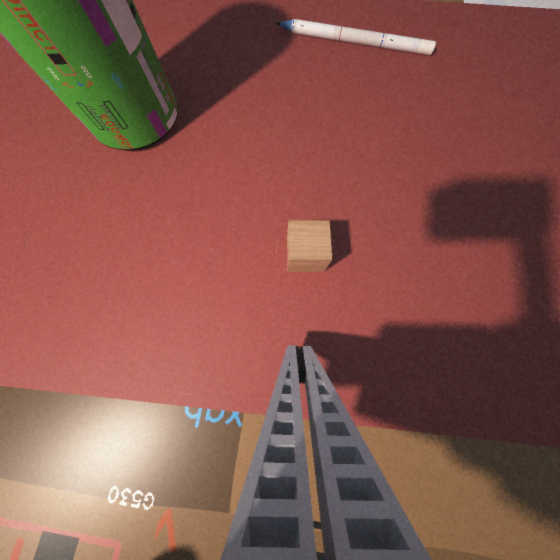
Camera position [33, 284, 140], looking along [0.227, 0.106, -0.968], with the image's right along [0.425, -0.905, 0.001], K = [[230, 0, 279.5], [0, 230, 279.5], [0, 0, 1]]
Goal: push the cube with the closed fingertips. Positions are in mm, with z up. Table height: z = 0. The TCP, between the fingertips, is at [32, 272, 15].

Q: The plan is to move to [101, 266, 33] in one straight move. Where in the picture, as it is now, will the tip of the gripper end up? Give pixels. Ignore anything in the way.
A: [368, 229]

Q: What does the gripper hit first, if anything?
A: Nothing

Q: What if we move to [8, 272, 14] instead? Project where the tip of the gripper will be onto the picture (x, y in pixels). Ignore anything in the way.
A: [279, 395]
